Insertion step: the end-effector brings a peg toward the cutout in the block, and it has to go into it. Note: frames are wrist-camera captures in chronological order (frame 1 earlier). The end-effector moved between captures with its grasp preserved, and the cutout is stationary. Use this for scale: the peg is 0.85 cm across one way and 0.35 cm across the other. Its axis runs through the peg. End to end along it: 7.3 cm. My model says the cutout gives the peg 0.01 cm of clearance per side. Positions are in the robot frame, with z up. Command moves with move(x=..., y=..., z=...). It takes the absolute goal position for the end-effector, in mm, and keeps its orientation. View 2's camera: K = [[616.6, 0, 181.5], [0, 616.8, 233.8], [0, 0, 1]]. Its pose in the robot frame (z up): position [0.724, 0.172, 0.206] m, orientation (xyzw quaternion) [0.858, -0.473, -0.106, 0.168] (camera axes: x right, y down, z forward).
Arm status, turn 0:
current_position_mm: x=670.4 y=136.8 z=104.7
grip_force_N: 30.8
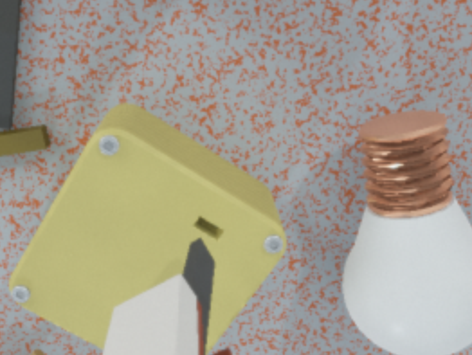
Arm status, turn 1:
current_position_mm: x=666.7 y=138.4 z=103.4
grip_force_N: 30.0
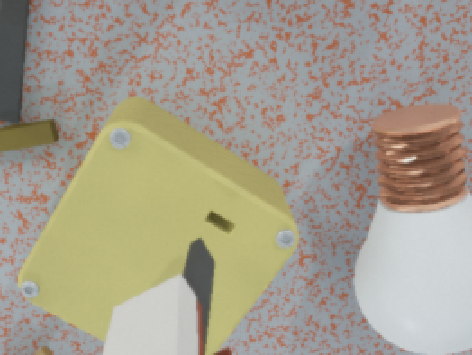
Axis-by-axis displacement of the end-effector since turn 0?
x=-3.7 y=1.6 z=-1.3
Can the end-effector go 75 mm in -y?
move(x=666.7, y=63.4, z=103.4)
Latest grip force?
30.0 N
